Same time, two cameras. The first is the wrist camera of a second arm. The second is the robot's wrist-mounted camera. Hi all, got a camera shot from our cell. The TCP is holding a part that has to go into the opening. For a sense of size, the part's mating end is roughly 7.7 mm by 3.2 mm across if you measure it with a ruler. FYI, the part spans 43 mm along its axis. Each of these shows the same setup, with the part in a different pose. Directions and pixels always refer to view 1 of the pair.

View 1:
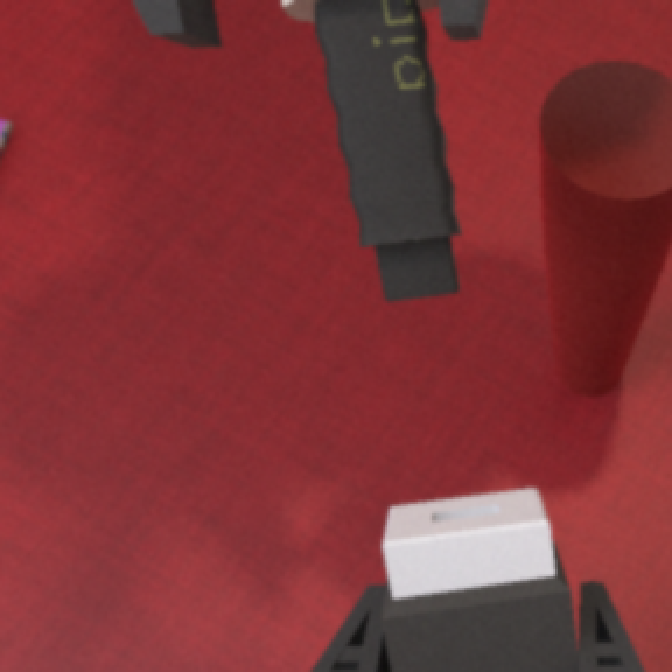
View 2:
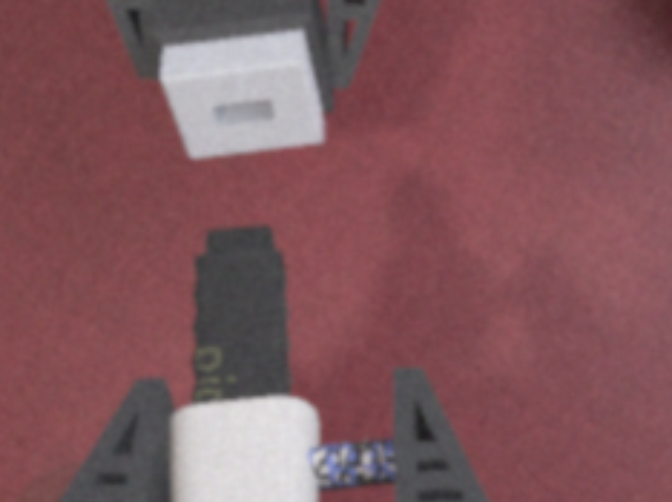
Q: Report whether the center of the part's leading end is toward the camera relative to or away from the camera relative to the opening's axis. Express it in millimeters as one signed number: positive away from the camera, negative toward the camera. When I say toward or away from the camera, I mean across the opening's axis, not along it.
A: -2.0

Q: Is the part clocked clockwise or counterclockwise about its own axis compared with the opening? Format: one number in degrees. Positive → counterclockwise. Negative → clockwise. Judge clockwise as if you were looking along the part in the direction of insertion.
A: -5

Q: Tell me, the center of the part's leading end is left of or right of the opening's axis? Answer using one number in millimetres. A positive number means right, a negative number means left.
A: -0.9

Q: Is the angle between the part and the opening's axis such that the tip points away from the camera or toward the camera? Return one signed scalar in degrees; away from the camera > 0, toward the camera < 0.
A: -2

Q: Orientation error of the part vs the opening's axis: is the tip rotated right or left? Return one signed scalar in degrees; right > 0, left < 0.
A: 2

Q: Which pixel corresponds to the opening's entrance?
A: (465, 513)

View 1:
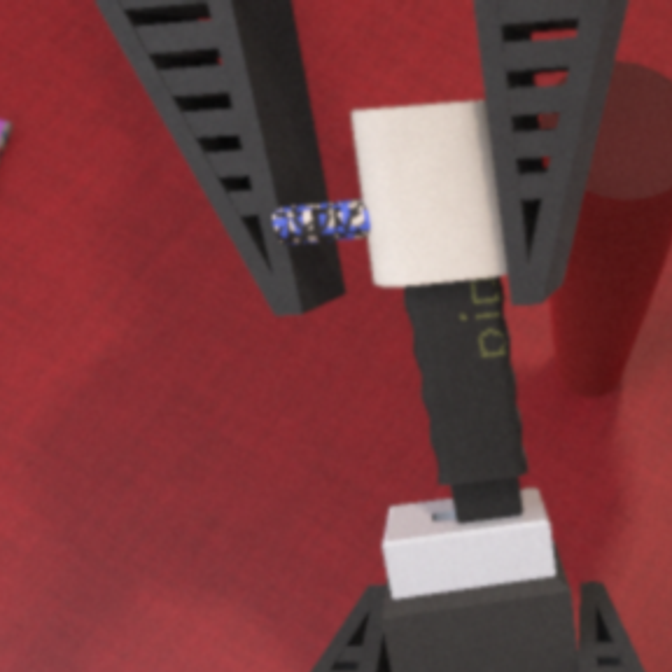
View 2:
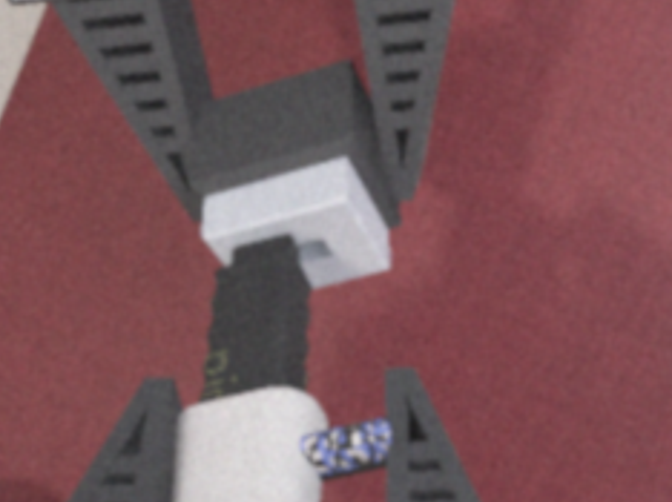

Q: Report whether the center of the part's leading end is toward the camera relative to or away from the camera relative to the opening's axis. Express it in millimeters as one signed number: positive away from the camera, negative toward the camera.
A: -3.0

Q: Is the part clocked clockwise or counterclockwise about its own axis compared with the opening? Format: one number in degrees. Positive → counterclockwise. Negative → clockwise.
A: -3

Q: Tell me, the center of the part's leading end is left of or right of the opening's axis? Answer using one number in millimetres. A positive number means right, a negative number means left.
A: 2.8

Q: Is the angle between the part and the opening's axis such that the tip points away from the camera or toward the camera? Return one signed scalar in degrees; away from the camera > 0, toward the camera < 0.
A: 6

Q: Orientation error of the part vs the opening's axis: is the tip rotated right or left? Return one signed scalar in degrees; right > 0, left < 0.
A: 1

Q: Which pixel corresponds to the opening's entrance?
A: (465, 513)

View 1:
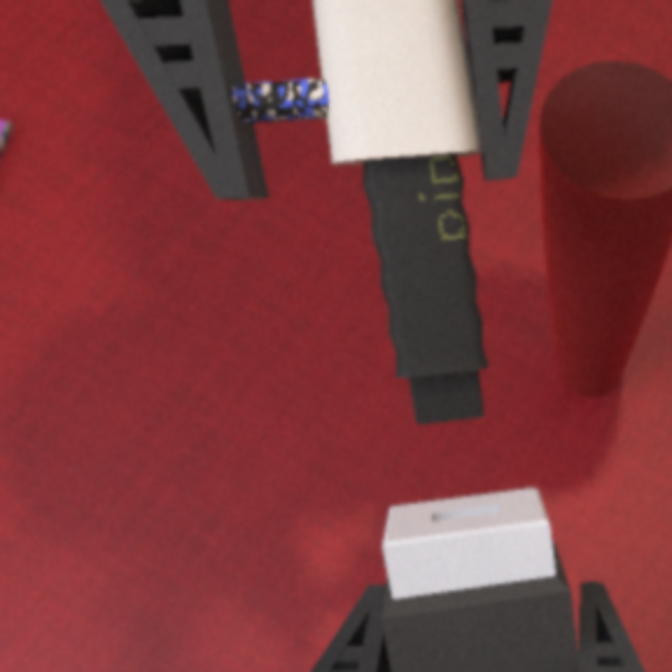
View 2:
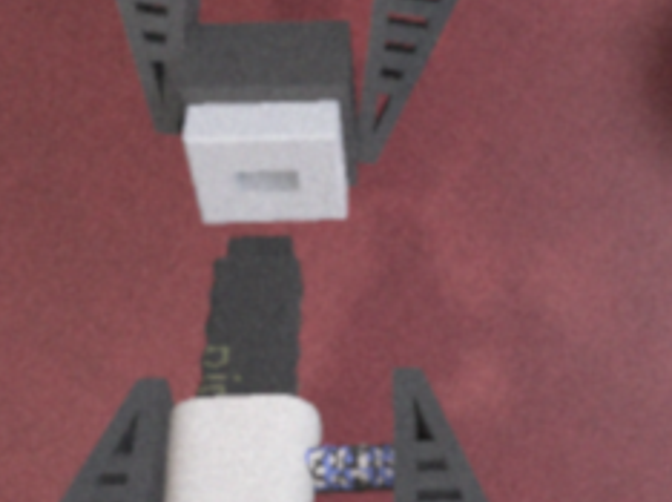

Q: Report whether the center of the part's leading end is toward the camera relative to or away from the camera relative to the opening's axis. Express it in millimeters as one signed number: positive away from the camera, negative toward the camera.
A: 0.0

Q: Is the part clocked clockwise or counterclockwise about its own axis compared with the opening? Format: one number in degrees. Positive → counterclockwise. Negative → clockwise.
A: 0

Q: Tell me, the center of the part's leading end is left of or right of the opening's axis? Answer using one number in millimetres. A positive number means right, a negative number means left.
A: 0.0

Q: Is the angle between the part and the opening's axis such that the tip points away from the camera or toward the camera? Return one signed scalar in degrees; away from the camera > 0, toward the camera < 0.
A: 0

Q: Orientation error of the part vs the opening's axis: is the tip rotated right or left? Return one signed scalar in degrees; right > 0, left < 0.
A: 0

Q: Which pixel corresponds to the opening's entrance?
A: (465, 513)

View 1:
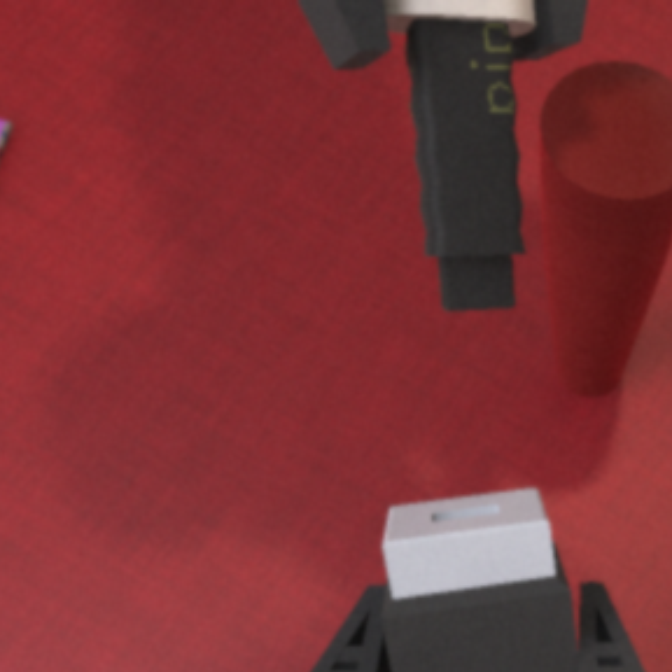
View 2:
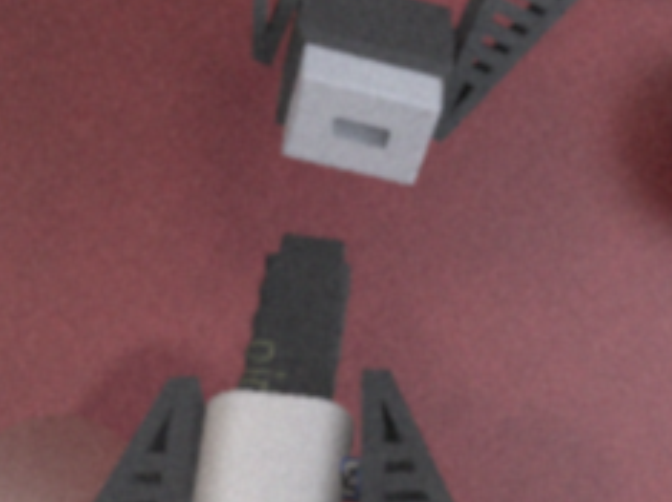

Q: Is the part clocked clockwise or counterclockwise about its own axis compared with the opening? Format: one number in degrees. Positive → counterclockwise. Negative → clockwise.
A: 10

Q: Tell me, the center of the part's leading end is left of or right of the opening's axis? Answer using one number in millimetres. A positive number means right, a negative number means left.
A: 4.8

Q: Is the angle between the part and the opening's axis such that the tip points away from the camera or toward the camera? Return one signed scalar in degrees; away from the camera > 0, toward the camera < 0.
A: -1

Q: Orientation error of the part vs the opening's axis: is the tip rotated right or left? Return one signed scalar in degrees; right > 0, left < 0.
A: -3

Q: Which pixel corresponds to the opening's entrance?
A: (465, 513)

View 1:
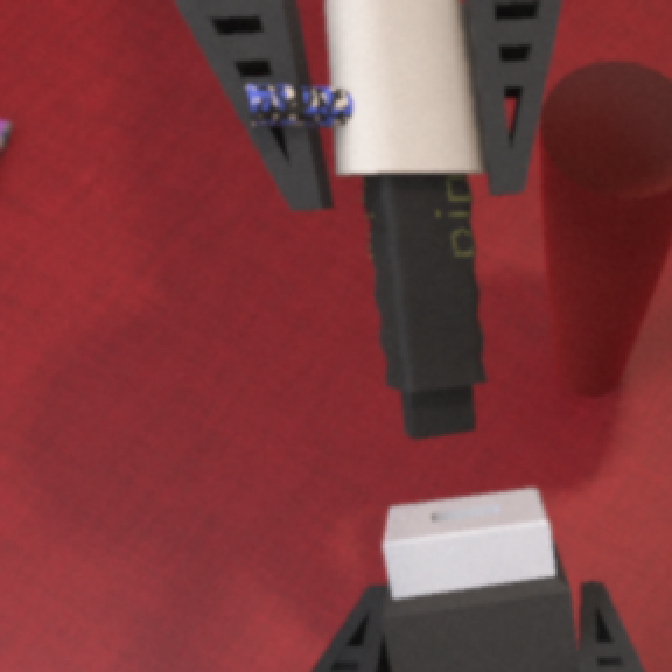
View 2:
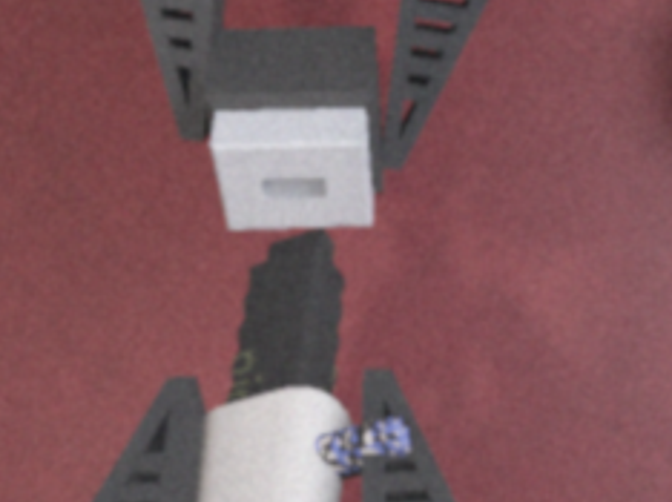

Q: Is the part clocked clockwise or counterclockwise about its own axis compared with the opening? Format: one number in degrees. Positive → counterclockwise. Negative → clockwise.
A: 23

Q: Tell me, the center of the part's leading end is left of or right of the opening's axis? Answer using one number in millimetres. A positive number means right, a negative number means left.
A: -1.3

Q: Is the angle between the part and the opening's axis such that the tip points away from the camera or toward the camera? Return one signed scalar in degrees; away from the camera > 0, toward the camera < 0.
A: 0

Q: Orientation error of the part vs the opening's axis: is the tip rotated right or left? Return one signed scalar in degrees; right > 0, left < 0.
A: -3

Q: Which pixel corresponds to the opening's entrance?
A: (465, 513)

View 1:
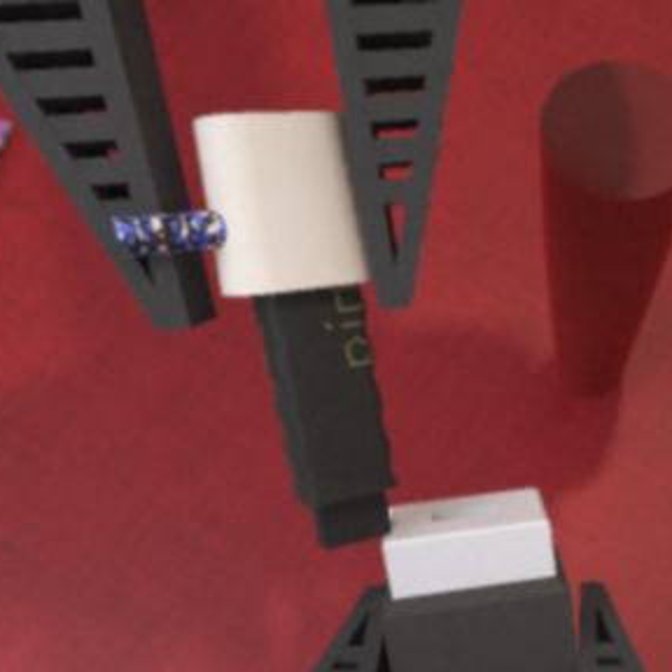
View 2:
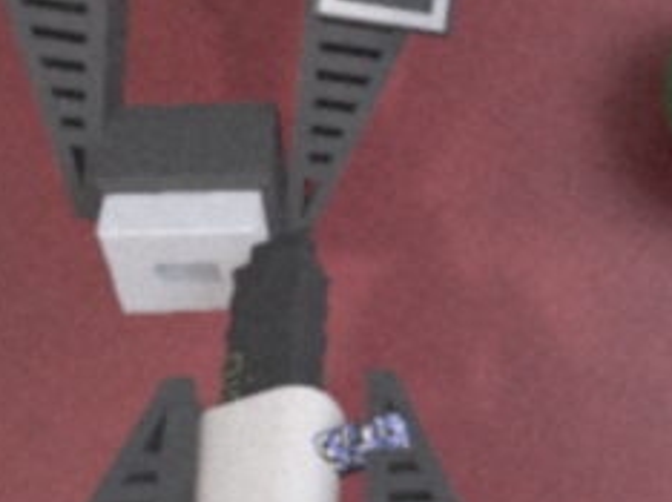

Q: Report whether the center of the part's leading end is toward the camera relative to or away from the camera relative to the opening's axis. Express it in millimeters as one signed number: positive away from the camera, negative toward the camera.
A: -3.5

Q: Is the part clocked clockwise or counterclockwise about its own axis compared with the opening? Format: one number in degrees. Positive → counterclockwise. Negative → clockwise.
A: 22

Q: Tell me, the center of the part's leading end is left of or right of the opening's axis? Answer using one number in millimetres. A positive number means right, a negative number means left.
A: -12.6

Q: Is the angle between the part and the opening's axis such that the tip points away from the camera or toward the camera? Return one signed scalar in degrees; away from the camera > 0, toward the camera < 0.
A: 0

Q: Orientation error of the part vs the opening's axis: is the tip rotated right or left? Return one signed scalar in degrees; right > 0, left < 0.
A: 0

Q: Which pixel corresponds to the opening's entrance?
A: (465, 513)
